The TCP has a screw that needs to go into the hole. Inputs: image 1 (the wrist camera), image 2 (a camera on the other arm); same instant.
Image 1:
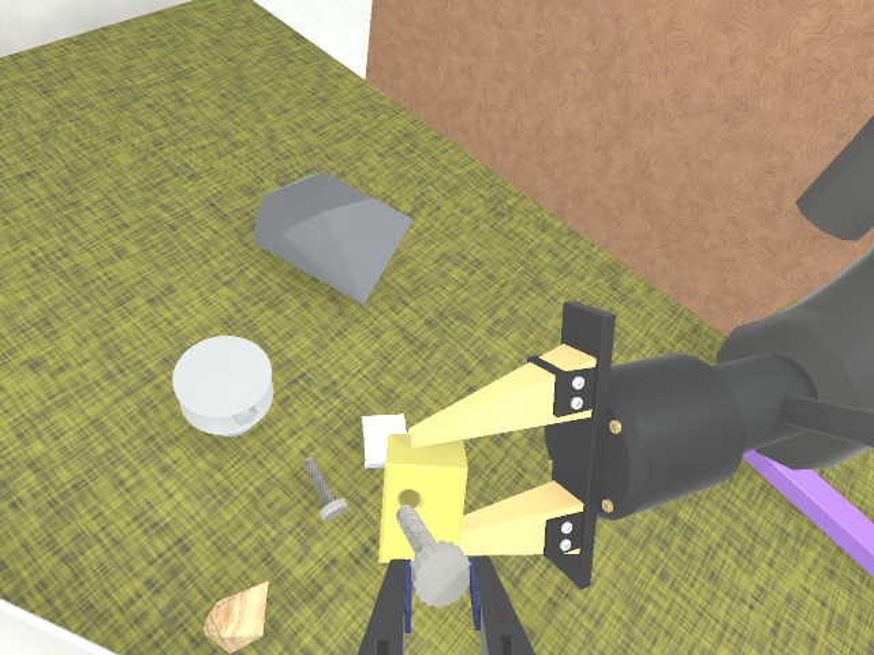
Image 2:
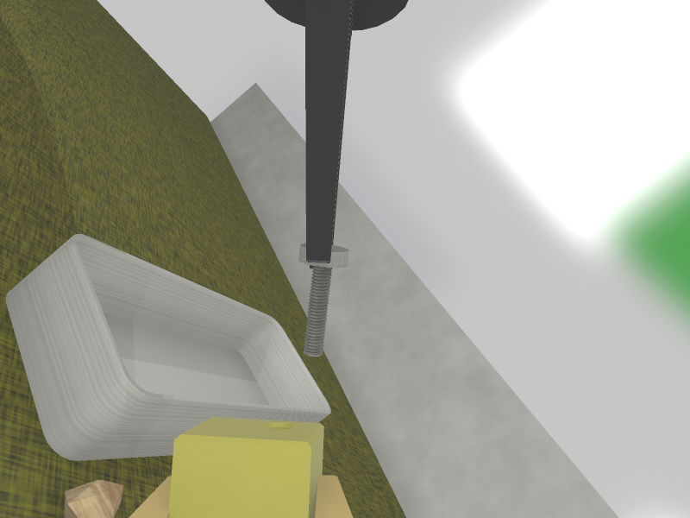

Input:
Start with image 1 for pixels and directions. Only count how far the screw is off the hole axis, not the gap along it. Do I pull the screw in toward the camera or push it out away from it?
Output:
Push it out away from the camera, 9.0 mm.
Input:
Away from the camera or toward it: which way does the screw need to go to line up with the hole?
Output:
away
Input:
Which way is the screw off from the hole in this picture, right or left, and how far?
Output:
Left, 0.9 mm
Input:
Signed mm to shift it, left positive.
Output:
-0.9 mm
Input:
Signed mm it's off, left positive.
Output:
0.9 mm
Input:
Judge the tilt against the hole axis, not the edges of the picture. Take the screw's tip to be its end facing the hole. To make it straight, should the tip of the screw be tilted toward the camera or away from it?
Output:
The tip should be tilted 5° toward the camera.
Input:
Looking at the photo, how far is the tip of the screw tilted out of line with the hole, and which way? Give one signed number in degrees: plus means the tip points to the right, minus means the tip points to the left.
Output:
-17°
